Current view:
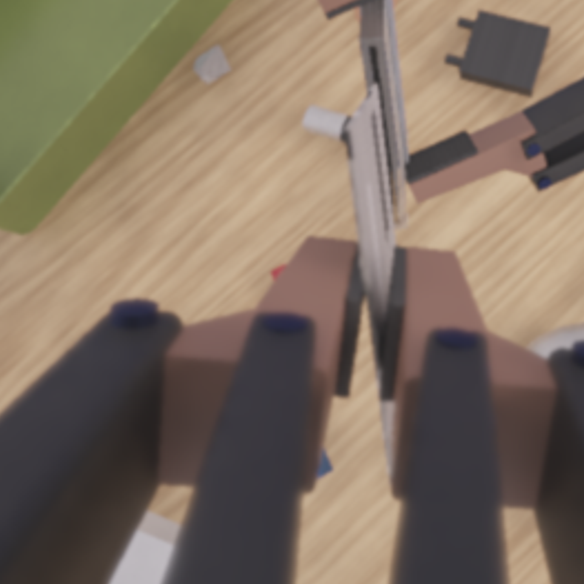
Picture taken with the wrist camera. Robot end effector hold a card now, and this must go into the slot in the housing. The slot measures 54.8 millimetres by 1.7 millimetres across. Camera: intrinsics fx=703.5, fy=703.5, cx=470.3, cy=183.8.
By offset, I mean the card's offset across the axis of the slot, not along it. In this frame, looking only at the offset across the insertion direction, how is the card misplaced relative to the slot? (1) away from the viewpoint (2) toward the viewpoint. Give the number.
1
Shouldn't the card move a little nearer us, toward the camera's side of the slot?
Yes
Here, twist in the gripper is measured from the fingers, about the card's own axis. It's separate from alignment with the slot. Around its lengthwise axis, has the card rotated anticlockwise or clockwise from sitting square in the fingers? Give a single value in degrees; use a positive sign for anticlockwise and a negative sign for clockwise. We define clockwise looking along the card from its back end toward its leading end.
13
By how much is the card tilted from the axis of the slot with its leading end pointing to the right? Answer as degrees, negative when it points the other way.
2
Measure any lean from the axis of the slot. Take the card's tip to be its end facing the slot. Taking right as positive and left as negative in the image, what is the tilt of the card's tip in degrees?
2°
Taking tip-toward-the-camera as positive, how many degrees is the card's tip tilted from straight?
-21 degrees
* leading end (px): (387, 187)
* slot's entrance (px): (385, 143)
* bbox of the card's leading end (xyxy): [374, 89, 400, 280]
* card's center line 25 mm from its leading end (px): (384, 211)
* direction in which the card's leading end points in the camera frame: [-0.09, -0.21, 0.97]
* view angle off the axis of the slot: 30°
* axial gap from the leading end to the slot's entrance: 1.2 cm
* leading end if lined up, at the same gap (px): (385, 166)
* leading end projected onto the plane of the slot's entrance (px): (387, 164)
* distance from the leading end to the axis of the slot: 0.7 cm
